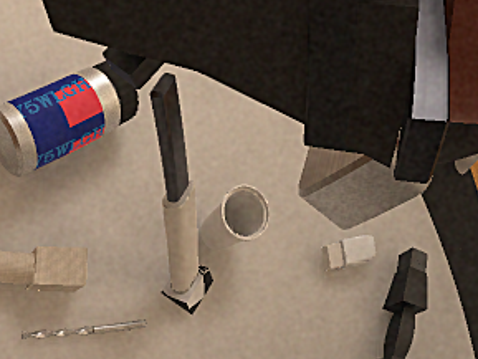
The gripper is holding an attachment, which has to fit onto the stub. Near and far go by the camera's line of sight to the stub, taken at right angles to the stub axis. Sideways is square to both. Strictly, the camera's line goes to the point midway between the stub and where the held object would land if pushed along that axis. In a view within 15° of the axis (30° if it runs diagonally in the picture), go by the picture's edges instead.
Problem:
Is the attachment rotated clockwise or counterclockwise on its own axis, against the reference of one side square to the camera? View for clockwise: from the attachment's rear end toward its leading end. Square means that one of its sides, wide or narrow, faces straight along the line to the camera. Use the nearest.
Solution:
Counterclockwise
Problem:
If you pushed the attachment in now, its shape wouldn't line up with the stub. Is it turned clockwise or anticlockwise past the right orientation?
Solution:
It's turned clockwise past it.
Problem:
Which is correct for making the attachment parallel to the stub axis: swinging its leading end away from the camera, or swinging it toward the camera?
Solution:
Toward
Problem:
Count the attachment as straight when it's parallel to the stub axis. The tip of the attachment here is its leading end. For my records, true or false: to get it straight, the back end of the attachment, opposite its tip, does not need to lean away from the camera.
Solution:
False
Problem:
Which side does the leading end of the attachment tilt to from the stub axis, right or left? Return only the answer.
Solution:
Right
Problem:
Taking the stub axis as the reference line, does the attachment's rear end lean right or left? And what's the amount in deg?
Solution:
Left, 10 degrees
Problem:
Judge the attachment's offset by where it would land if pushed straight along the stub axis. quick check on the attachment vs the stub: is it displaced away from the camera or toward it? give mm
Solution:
away from the camera, 1.4 mm
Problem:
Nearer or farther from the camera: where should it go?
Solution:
nearer
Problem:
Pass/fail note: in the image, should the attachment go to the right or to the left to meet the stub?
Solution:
To the right
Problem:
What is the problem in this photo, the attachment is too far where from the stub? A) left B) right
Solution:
A
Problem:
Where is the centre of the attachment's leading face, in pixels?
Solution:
(147, 56)
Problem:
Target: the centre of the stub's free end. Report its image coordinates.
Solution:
(162, 82)
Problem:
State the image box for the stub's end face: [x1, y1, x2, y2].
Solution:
[153, 72, 170, 91]
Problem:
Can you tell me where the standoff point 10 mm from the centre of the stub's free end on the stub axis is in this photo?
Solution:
(157, 58)
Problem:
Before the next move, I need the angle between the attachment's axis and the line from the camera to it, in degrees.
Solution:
40 degrees
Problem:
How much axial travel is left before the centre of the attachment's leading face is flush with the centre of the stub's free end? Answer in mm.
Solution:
10.9 mm
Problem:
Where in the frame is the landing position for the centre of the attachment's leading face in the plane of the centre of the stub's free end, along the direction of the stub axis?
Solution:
(152, 81)
